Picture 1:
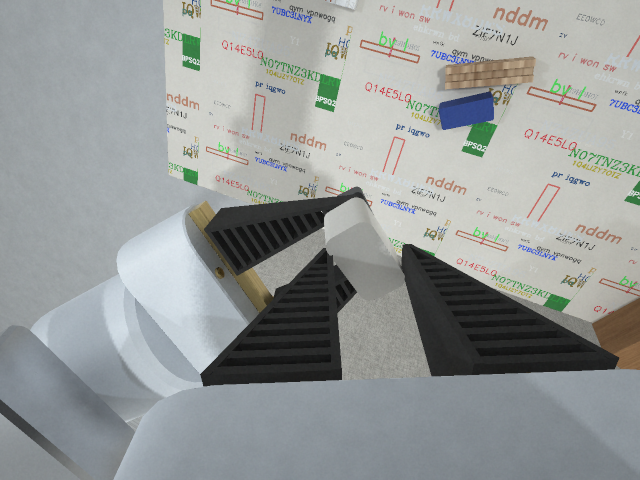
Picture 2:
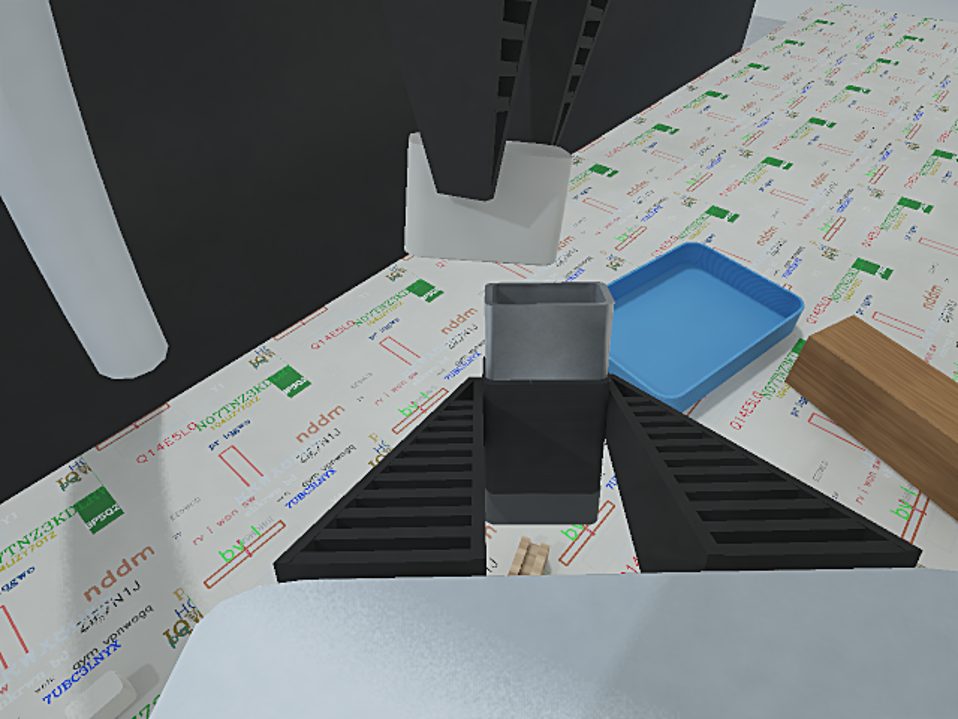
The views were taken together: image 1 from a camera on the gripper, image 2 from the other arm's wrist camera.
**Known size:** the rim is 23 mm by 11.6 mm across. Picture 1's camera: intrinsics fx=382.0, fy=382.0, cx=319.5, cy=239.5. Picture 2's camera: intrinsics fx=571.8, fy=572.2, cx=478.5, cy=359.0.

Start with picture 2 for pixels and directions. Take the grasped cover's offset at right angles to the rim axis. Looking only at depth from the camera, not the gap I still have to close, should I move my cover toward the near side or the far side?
Toward the near side.
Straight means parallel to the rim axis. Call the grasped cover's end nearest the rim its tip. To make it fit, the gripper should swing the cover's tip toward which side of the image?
Right
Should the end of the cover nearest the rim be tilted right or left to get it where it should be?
right
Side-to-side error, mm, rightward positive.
-12.5 mm
